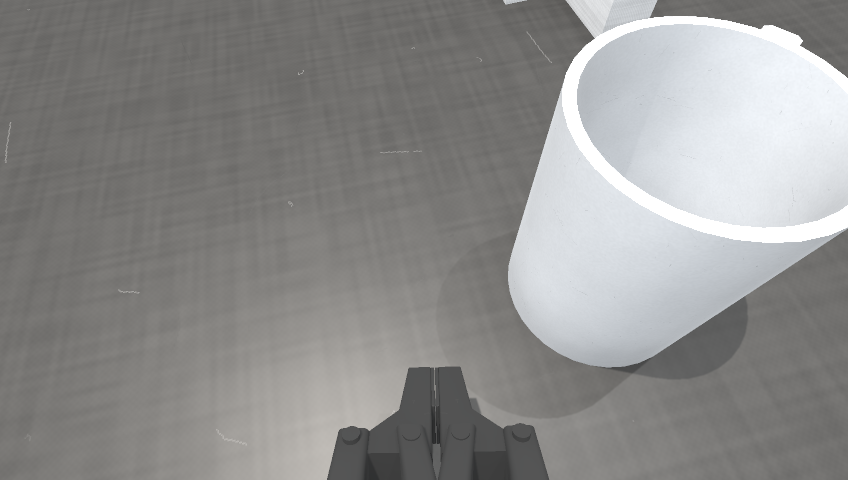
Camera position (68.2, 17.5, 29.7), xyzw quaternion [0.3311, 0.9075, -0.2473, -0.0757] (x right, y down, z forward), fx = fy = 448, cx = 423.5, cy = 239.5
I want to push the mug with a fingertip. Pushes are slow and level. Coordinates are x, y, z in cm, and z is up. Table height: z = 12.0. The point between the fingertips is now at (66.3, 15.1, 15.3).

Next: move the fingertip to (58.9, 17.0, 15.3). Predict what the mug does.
It slides, and turns counterclockwise by about 25° (seen from above).

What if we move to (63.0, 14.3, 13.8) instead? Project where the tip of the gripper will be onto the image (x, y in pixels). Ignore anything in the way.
(488, 317)

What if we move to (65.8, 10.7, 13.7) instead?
(371, 297)

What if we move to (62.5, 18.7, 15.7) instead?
(612, 393)

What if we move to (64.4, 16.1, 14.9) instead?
(500, 372)

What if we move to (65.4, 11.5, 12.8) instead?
(394, 313)

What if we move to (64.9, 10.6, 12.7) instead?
(391, 290)

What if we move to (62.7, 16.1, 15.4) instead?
(538, 337)
